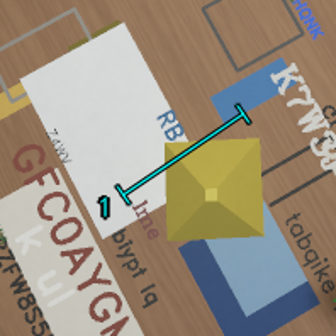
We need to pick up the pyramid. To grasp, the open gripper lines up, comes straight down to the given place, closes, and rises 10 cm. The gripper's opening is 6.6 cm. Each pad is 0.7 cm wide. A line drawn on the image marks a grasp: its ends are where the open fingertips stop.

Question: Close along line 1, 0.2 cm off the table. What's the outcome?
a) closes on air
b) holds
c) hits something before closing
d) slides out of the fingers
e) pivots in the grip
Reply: d
